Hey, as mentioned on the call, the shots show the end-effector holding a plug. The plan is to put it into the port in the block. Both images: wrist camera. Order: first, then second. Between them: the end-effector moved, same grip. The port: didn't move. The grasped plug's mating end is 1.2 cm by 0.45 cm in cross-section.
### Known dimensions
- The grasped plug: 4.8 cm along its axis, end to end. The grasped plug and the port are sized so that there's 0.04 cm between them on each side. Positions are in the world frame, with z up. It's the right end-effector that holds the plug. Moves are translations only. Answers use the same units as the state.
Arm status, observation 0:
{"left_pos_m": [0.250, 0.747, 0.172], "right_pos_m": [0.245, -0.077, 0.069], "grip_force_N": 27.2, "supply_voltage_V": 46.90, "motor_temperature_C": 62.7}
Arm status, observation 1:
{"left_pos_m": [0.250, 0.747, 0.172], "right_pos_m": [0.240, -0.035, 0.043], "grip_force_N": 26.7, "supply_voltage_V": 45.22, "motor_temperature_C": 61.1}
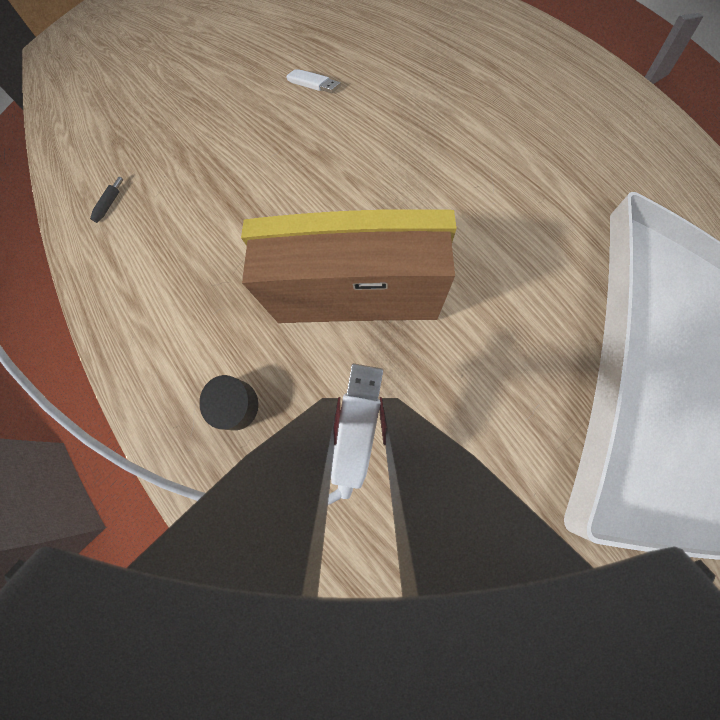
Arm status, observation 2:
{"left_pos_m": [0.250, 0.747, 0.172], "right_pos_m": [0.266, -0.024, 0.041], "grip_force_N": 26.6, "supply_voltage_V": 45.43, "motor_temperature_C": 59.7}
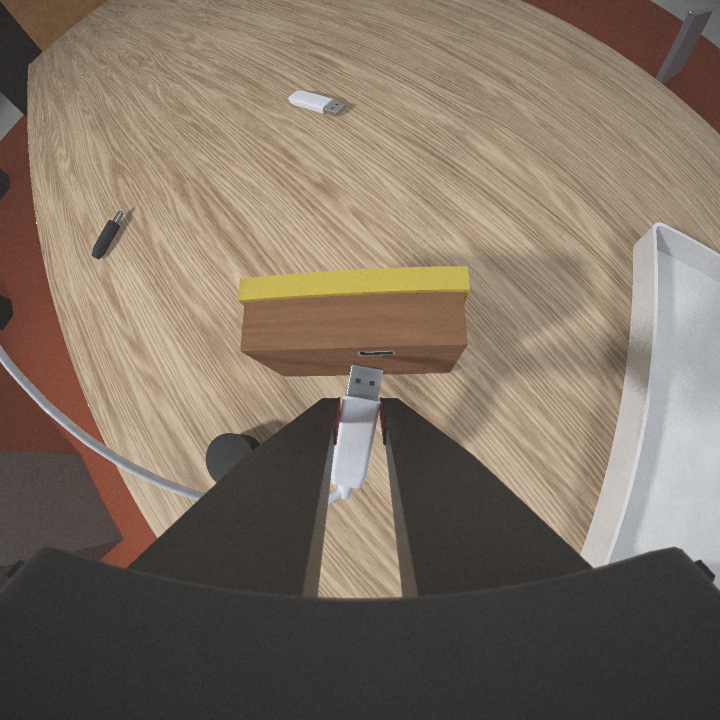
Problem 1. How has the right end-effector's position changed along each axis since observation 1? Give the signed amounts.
[0.026, 0.011, -0.002]
